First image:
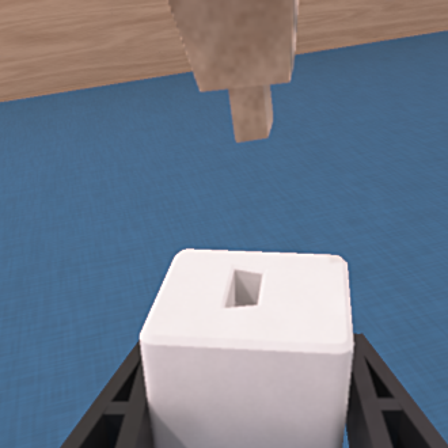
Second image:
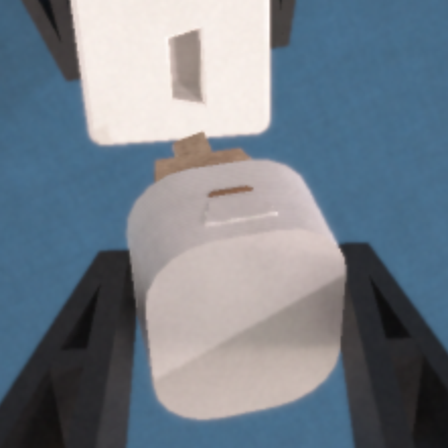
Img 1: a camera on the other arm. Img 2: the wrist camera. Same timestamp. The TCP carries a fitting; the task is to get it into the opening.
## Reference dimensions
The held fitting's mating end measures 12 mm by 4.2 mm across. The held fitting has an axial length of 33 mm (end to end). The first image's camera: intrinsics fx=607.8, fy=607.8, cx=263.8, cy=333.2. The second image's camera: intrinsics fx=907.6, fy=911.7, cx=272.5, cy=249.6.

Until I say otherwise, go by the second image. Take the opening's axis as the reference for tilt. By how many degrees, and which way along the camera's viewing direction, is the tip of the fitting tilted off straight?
2° toward the camera
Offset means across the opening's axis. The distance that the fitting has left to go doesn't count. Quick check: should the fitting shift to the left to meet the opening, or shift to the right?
It should shift to the right.
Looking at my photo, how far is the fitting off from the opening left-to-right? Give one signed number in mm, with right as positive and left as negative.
-1.7 mm
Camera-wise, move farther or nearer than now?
Nearer
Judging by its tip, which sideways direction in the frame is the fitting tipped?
Left
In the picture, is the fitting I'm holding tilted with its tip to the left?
Yes
